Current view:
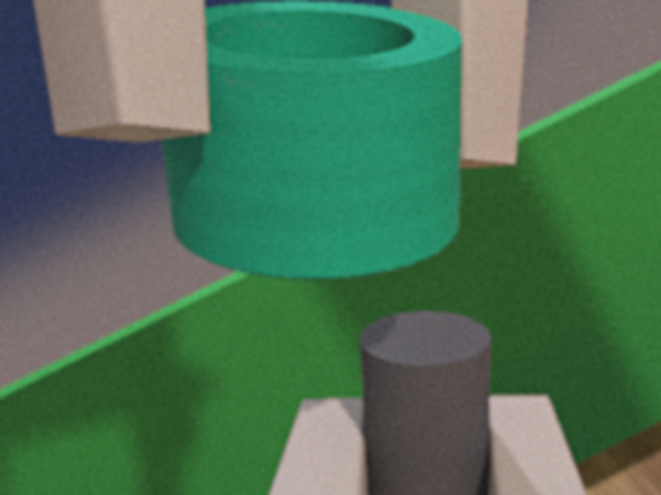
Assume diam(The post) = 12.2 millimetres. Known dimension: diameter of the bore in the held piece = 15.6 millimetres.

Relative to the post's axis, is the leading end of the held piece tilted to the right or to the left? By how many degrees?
1° left
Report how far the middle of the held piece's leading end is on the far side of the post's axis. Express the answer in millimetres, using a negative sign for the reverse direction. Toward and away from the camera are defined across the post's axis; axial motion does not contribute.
-7.6
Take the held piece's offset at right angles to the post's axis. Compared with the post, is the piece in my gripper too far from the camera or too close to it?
It's too close to the camera.
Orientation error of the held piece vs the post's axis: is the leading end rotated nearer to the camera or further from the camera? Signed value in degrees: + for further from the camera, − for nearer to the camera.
+3
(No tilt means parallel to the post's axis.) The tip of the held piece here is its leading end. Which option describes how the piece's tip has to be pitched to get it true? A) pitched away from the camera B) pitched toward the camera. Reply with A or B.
B
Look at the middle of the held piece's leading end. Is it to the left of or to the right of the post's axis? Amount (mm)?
8.8 mm left
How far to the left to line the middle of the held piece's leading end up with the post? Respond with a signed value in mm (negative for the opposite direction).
-8.8
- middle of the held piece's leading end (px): (318,223)
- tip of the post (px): (425,337)
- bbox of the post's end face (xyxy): [360, 311, 490, 365]
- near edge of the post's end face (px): (429,365)
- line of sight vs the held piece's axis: 69°
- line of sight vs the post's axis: 66°
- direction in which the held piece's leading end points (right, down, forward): [-0.05, 0.85, 0.52]
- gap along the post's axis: 13.7 mm
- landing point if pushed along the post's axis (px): (328,375)
